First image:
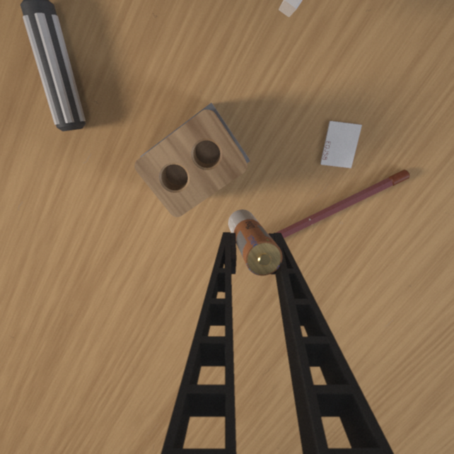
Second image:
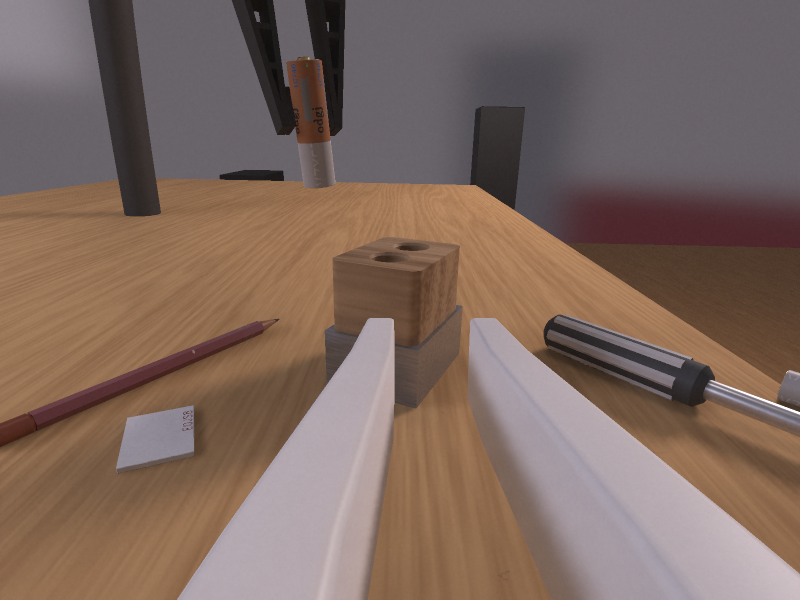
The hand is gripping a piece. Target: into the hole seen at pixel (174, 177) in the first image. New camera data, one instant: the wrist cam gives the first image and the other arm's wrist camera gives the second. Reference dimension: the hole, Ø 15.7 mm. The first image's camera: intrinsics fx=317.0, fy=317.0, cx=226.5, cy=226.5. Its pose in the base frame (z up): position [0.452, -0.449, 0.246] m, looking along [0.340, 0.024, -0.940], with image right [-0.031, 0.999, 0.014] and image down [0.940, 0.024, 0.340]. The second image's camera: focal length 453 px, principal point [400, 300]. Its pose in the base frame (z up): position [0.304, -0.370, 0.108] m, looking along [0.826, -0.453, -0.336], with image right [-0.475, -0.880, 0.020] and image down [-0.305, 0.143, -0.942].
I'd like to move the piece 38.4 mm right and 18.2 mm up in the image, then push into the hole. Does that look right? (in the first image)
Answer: Not yet. That move goes the wrong way. Tilt the piece's rear end 7 degrees left and 3 degrees down in the image, pivoting on its tip. Move the piece 38.4 mm left and 18.2 mm up in the image. Then push it straight in.
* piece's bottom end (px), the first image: [241, 222]
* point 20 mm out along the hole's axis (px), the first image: [169, 185]
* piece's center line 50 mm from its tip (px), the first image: [264, 259]
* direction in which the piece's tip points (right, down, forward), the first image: [-0.13, -0.29, 0.95]
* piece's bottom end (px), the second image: [319, 185]
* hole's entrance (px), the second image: [411, 246]
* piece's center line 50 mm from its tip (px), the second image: [303, 60]
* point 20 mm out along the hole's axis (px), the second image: [412, 204]
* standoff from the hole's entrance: 28.1 mm
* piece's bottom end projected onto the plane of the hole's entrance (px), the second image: [322, 246]
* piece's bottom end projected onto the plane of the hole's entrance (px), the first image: [238, 207]
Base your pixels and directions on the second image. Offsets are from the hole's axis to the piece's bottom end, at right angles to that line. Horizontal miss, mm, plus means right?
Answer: -42.5 mm
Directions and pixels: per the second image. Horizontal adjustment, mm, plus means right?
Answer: 42.5 mm
